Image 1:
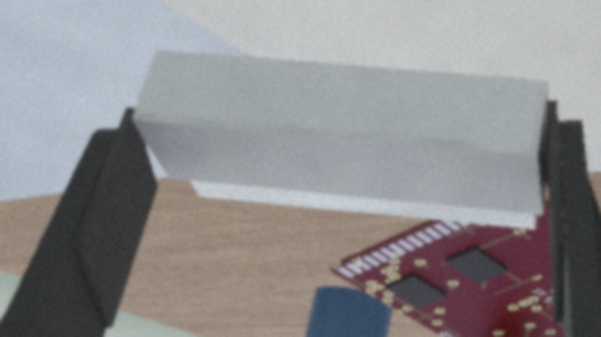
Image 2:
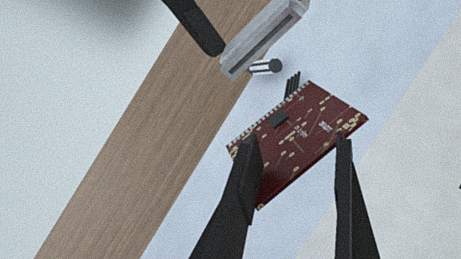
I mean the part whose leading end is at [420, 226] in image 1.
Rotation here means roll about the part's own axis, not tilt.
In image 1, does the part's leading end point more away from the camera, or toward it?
toward
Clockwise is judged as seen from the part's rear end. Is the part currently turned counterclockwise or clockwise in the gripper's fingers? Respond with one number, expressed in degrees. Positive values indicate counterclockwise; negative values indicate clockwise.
32
